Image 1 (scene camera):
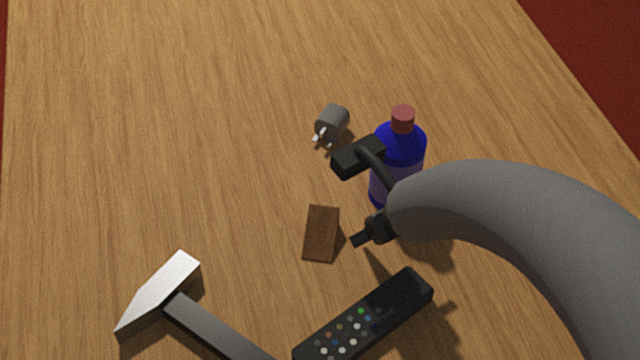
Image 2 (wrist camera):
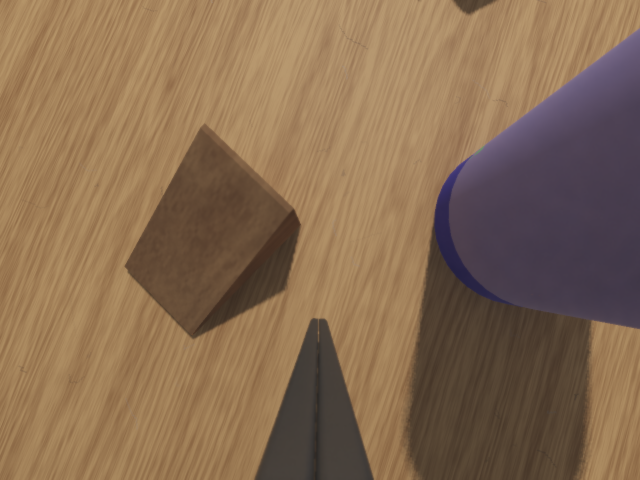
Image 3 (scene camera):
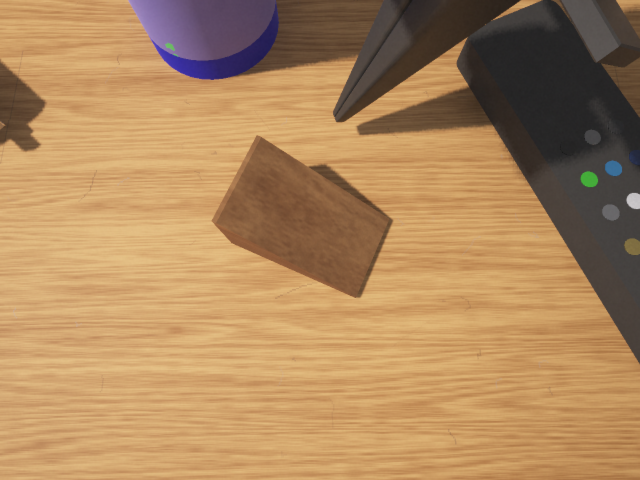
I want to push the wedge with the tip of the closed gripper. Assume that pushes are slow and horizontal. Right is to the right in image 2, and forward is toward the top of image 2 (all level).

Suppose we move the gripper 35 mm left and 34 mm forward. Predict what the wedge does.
It slides along with almost no turn.

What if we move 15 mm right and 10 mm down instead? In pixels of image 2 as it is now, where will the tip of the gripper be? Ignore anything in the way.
(357, 318)

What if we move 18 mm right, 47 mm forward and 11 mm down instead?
(362, 200)

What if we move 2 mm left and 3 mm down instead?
(313, 321)
